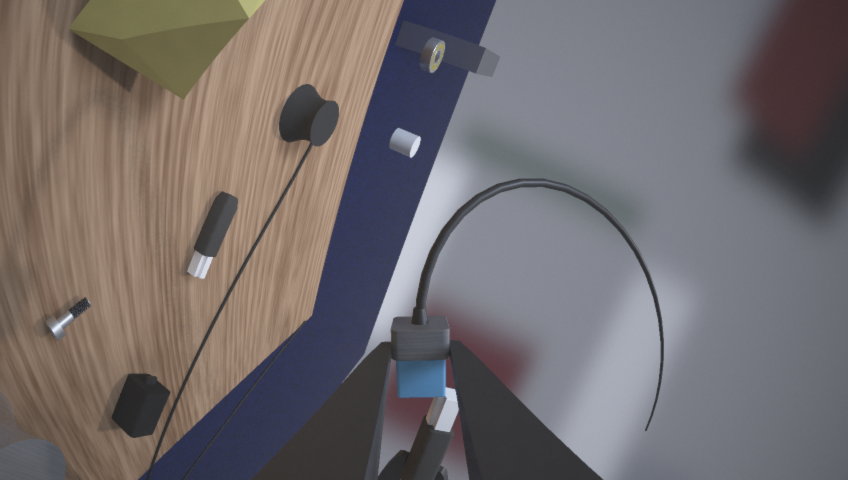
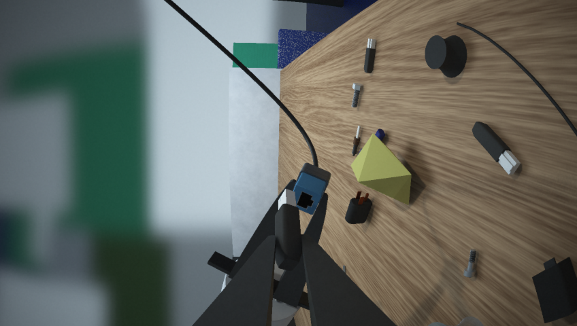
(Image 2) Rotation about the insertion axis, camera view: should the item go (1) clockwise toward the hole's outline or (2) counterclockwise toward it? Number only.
2
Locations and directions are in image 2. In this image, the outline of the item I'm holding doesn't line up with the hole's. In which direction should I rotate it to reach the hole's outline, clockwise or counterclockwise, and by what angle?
Counterclockwise, 10°.
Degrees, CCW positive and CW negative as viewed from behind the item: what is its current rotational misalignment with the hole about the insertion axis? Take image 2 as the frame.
-10°
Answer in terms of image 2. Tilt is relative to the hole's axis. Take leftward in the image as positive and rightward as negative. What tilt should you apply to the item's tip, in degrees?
-19°
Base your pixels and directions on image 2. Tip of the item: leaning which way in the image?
Left
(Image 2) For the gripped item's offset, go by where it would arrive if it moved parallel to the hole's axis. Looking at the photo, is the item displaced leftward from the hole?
Yes
